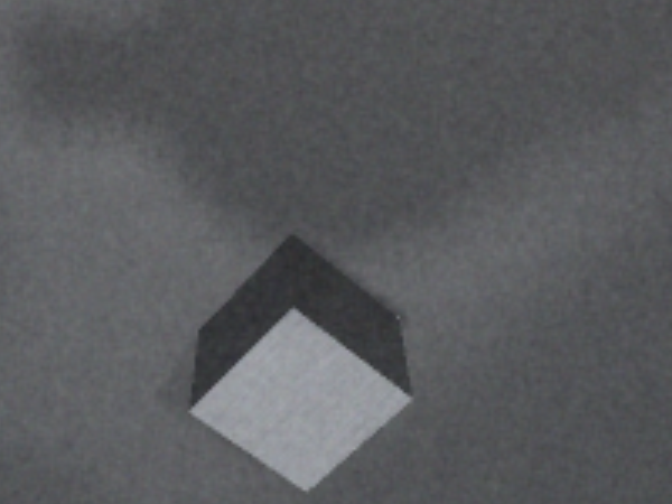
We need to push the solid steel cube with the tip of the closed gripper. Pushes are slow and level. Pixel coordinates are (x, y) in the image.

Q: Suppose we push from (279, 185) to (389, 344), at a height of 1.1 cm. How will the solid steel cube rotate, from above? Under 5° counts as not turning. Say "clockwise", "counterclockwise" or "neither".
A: clockwise
